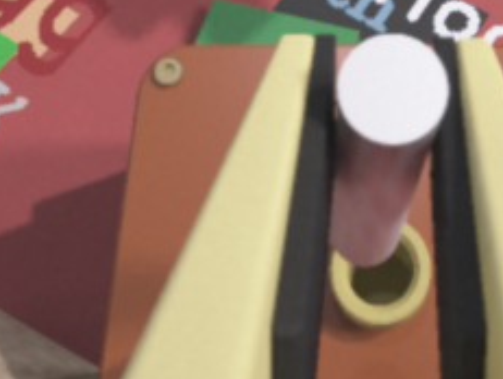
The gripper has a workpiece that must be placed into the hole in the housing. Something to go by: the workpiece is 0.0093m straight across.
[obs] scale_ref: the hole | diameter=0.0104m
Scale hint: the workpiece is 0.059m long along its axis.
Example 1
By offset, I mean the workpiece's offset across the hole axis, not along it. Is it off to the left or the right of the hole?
left
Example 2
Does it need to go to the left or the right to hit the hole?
right
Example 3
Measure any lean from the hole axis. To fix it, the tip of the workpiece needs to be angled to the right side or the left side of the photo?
It needs to be angled to the right side.
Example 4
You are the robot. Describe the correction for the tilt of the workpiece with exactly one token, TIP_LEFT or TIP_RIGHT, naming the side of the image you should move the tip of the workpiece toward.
TIP_RIGHT
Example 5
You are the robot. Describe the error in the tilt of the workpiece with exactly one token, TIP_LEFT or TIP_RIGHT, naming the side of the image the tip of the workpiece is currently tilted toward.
TIP_LEFT
